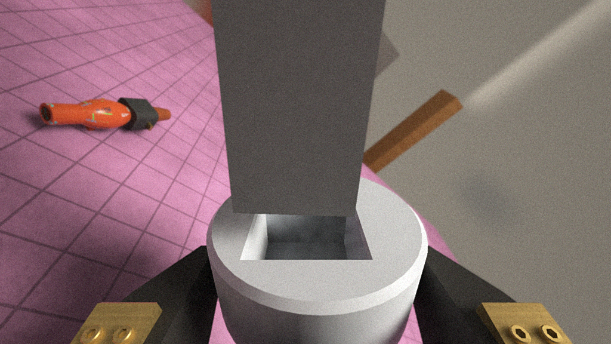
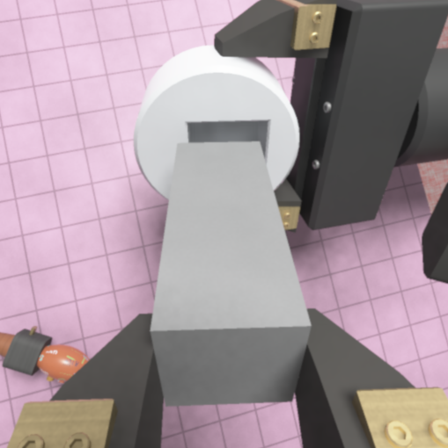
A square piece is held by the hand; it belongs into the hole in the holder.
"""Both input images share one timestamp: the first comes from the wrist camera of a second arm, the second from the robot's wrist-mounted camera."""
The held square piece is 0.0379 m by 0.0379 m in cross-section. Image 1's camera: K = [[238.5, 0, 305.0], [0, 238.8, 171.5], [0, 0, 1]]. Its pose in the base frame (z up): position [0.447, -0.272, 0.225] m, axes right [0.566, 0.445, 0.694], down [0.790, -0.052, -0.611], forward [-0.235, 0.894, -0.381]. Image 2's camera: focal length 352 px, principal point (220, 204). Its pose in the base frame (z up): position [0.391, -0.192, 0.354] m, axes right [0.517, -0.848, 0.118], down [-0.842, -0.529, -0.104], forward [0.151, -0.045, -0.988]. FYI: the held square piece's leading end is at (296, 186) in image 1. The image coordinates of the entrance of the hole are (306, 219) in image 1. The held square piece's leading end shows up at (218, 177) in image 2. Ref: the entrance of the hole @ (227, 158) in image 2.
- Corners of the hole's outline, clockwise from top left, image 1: (263, 193), (348, 193), (368, 257), (243, 257)
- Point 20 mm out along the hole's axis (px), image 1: (306, 172)
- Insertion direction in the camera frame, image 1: [0.00, 0.90, 0.43]
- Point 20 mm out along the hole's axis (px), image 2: (230, 180)
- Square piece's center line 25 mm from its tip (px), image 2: (220, 207)
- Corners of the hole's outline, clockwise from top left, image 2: (187, 123), (268, 121), (262, 187), (191, 190)
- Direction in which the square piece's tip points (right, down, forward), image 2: [-0.03, -0.59, 0.81]
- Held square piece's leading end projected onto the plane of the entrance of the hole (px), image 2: (217, 164)
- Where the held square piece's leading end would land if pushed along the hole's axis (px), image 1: (296, 211)
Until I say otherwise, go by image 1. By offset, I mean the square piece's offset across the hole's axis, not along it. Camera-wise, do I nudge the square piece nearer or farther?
nearer
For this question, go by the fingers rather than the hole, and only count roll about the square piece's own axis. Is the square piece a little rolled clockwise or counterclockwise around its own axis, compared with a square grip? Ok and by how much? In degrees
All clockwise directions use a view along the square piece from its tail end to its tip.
0°
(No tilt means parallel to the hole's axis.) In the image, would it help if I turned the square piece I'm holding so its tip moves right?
Yes
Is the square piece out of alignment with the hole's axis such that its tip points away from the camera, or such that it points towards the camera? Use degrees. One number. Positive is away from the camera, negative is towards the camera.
-1
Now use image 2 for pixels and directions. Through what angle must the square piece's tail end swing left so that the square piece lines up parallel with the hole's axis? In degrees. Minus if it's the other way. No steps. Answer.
-1
